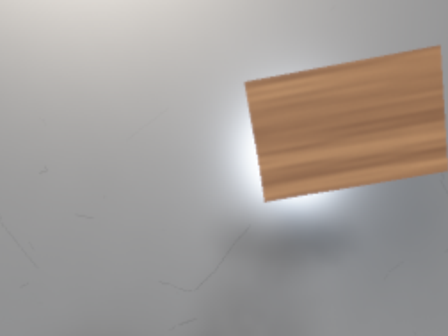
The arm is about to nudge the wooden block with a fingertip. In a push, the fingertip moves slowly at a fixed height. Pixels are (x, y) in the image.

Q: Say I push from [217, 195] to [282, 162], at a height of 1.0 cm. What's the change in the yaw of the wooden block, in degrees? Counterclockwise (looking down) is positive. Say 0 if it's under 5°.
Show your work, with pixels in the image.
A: In the image, it goes mostly right.
The center of mass is at [339, 131]. Projected to the push's height, it's at [335, 133].
The push's line passes through the center of mass.
Pushing right, through the center of mass, slides it with almost no turn.
Answer: 0
